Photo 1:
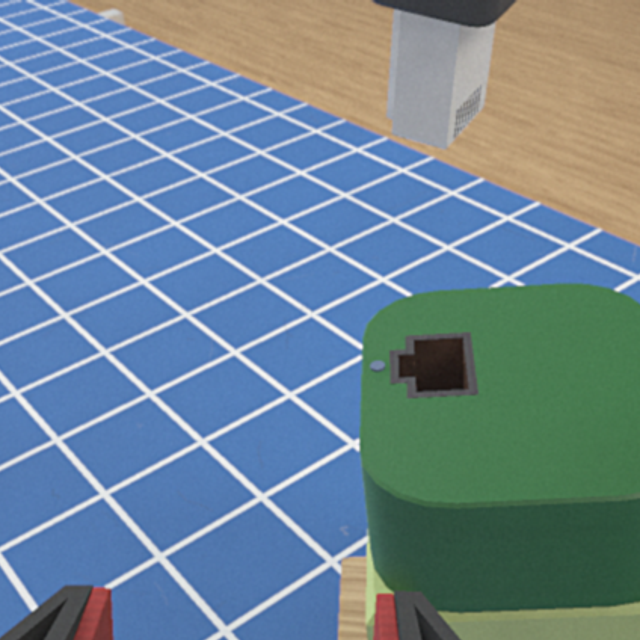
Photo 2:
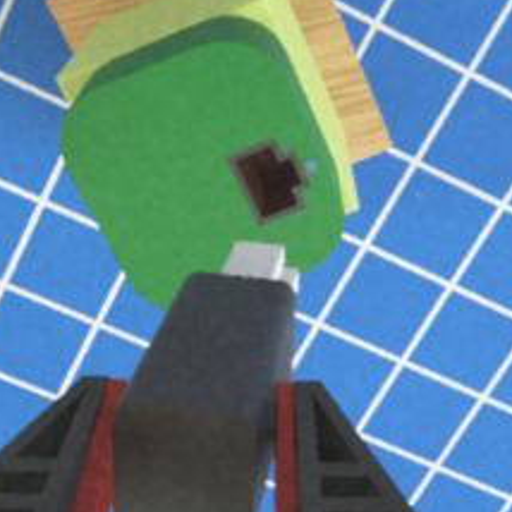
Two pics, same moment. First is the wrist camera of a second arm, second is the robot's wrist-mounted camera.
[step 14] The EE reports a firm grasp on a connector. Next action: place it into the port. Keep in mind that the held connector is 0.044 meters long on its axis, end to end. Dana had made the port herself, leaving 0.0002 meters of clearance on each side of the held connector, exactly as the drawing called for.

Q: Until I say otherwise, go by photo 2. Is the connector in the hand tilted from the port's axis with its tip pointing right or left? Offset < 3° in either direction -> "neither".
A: right
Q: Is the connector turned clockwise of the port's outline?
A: Yes.
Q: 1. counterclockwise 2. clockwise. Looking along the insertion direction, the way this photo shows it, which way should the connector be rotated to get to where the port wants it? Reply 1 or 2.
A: 1
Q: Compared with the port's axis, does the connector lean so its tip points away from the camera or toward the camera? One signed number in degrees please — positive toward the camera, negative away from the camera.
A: -1
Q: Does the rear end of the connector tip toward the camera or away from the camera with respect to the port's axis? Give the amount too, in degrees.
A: toward, 1°
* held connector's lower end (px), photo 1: (438,121)
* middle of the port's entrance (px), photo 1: (440,364)
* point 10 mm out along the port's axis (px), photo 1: (437,301)
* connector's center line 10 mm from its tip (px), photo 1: (447,37)
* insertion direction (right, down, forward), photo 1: [0.07, 0.80, 0.59]
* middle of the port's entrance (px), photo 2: (266,182)
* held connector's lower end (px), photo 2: (259,280)
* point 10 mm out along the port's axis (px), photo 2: (266,205)
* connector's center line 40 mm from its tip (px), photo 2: (192,453)
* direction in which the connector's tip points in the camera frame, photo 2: [0.10, -0.32, 0.94]
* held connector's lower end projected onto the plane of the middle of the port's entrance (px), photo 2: (262,187)
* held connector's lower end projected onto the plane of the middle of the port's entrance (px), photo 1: (447,361)
